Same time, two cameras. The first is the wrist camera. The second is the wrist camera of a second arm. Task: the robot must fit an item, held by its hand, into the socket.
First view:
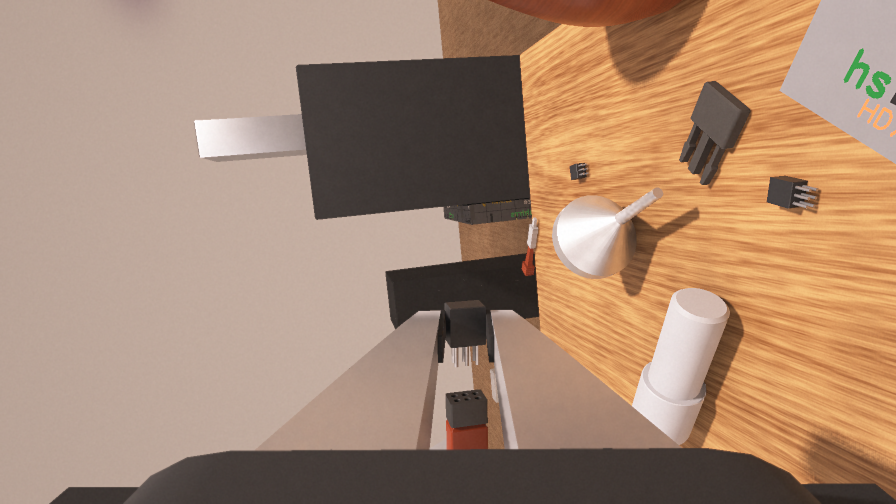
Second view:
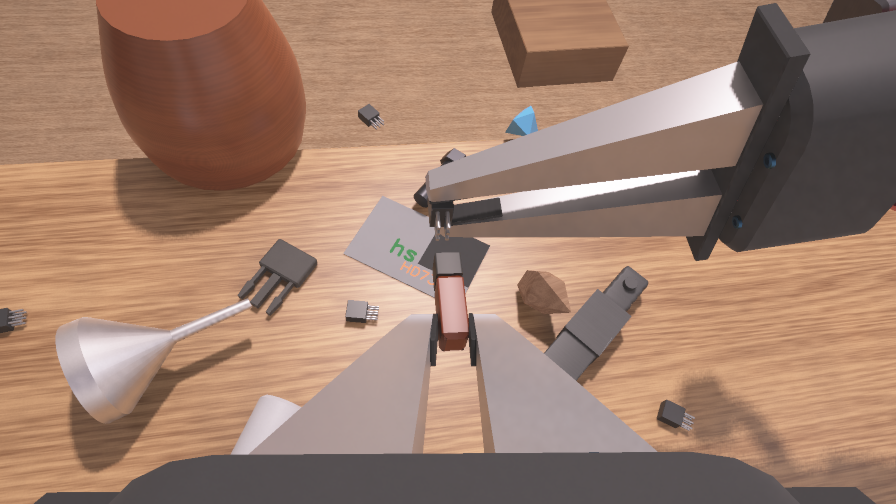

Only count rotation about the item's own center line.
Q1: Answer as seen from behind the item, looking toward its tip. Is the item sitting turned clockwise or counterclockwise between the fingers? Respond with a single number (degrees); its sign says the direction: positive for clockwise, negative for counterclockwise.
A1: -14
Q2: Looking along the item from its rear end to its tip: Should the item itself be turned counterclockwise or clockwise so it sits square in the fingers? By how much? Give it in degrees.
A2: 14 degrees clockwise
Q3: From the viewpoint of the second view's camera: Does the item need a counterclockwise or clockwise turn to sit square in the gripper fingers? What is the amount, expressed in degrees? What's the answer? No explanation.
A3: 14 degrees counterclockwise
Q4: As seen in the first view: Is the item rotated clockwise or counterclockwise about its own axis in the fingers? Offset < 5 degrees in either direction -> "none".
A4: counterclockwise
